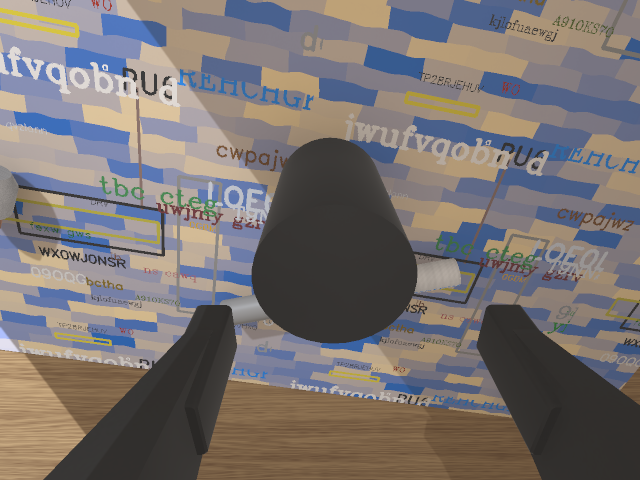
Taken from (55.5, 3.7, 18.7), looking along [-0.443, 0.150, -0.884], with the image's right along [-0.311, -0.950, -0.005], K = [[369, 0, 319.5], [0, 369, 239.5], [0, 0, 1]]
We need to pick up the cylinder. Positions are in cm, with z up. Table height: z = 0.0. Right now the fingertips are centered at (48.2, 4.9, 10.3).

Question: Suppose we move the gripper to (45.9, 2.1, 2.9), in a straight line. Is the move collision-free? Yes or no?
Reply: No

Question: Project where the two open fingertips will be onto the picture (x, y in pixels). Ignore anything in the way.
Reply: (339, 246) and (487, 246)

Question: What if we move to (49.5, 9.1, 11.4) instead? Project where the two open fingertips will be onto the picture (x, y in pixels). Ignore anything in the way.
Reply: (67, 358) and (334, 358)

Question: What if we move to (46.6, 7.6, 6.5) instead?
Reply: (212, 311) and (385, 310)

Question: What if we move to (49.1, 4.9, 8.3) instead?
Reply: (236, 268) and (454, 267)

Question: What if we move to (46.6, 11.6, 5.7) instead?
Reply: (135, 320) and (295, 320)
